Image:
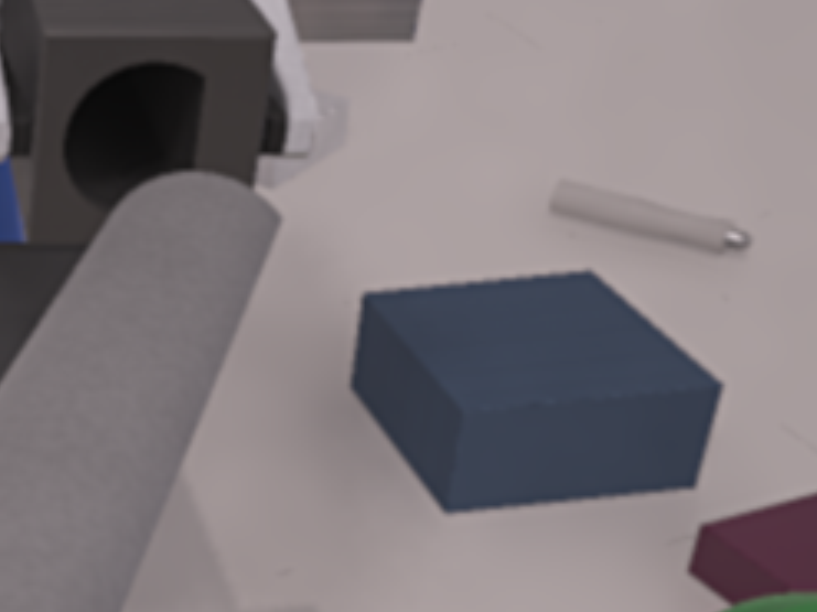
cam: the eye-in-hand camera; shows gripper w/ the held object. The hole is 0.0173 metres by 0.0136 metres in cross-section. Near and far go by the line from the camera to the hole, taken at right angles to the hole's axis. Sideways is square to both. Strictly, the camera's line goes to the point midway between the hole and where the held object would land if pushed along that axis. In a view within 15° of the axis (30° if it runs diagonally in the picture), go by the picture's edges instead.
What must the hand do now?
Tilt the held object's back end 19 degrees right and 10 degrees away from the camera, pivoting on its tip. Roll it 15 degrees counterclockwise, as seen from its back end. Then slide it straight in.
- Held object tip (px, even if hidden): (198, 262)
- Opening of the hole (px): (148, 143)
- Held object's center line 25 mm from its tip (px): (132, 394)
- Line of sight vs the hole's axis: 23 degrees
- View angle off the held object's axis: 25 degrees
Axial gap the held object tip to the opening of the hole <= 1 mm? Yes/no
No
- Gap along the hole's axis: 28 mm
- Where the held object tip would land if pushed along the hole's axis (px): (147, 143)
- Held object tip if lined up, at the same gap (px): (199, 262)
